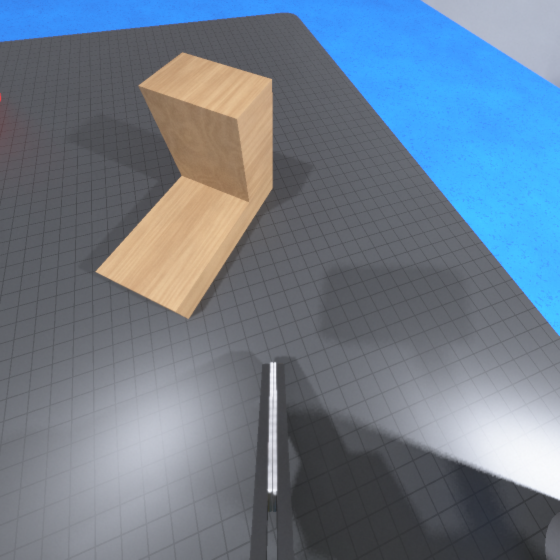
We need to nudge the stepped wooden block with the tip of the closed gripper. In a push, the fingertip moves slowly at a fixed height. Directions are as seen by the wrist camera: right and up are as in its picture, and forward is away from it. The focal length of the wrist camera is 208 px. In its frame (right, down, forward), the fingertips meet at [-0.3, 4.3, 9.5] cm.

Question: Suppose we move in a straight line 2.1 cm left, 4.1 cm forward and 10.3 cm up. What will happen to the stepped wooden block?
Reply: It slides, and turns counterclockwise by about 20° (seen from above).
